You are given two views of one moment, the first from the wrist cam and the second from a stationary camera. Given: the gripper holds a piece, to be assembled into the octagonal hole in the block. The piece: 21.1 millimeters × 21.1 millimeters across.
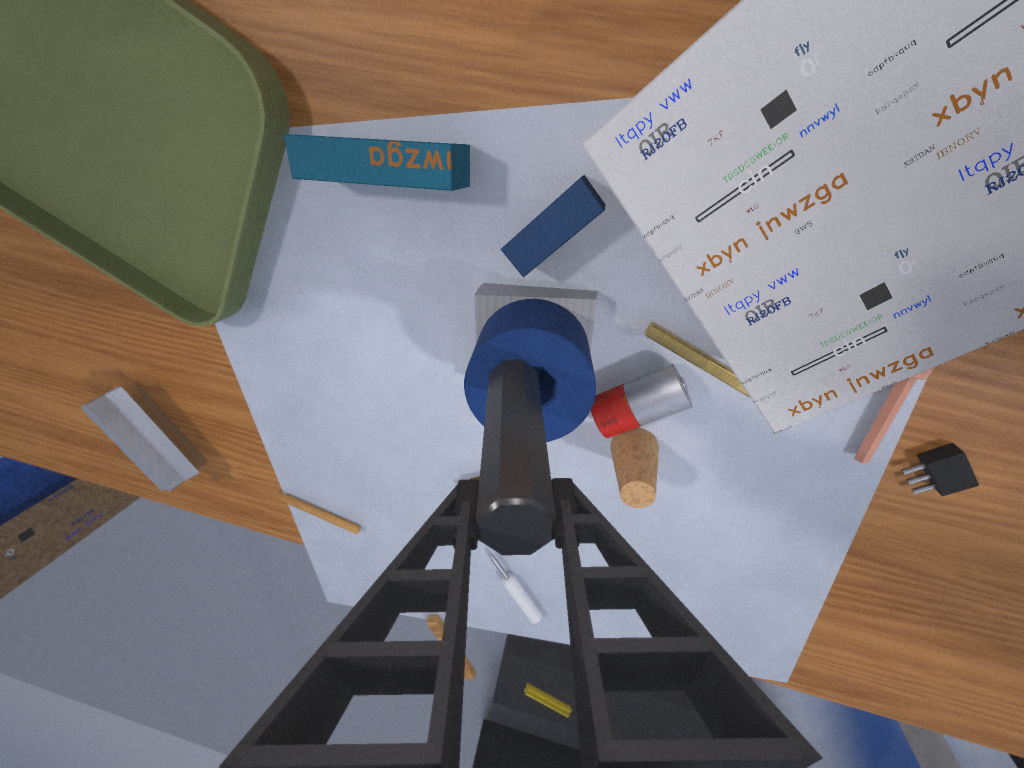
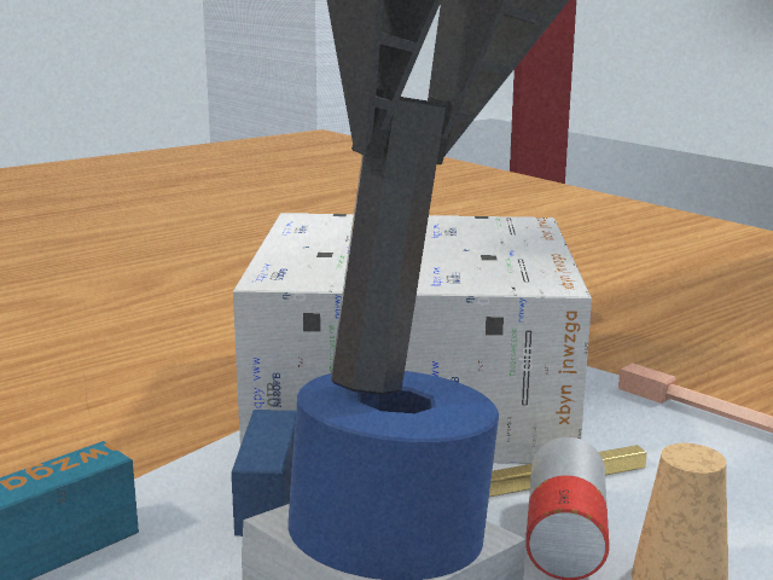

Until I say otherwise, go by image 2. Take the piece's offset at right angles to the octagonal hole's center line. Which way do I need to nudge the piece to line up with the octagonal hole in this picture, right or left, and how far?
Right, 9.7 mm
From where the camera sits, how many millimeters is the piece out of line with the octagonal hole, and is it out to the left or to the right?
9.7 mm, to the left
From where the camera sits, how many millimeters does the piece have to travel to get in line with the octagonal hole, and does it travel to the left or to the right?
9.7 mm, to the right
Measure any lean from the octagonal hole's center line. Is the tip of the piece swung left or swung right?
It's swung left.
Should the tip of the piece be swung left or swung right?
It should be swung right.
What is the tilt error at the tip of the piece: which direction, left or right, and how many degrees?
Left, 3.2°
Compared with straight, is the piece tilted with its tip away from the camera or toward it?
It's tilted with its tip toward the camera.
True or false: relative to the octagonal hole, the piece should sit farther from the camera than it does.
True
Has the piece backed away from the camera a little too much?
No
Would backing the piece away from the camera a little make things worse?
No
